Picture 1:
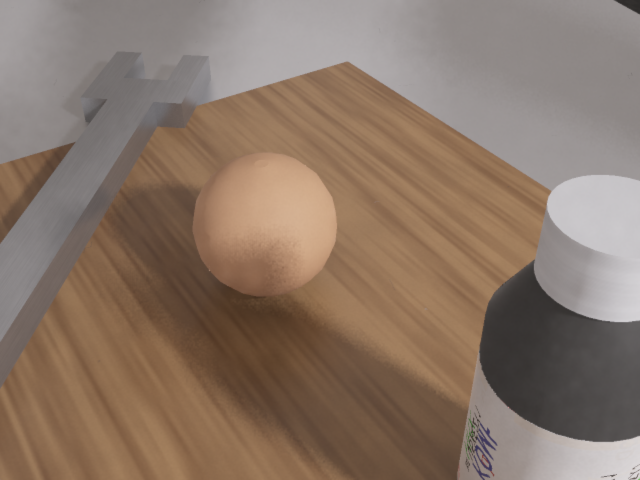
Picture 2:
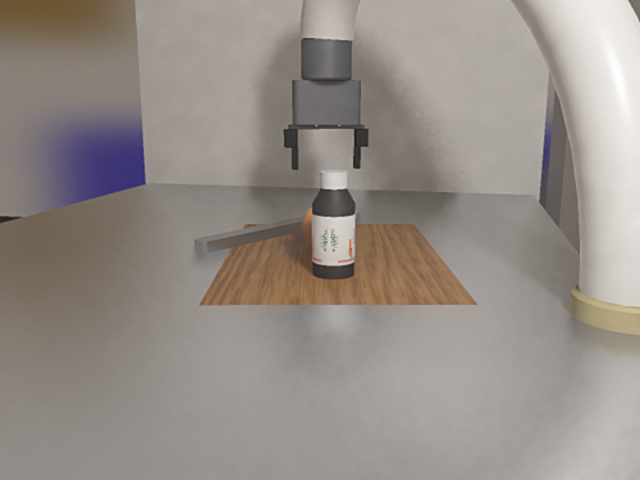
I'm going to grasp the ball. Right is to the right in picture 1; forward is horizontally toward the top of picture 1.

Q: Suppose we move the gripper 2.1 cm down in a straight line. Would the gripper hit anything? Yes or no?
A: No
